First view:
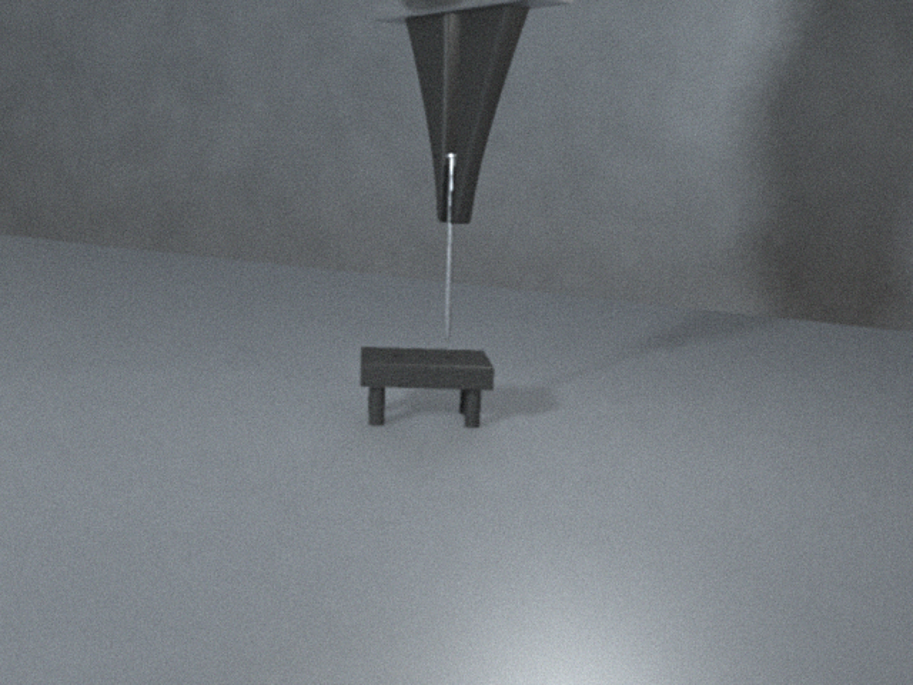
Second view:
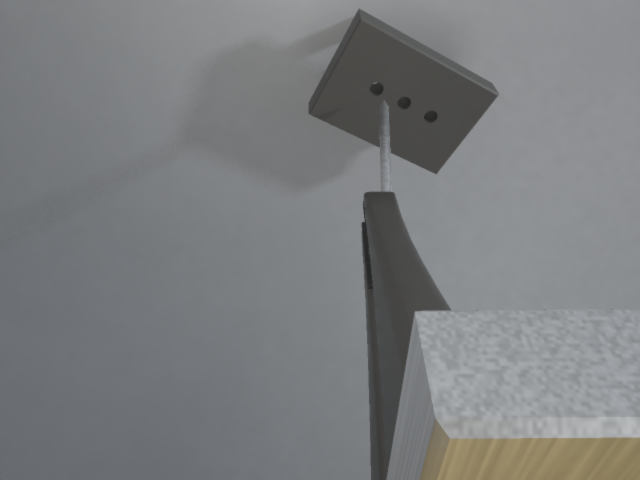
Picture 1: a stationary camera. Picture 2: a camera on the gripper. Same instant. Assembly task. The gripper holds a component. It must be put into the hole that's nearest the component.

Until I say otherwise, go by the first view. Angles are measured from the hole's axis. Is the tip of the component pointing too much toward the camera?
Yes

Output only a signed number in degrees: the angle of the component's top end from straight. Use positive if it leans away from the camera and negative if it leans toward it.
9

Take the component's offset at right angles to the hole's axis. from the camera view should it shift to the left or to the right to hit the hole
to the right

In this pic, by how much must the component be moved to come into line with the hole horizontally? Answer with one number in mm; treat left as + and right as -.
-1.5 mm

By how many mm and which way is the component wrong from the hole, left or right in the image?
1.5 mm left
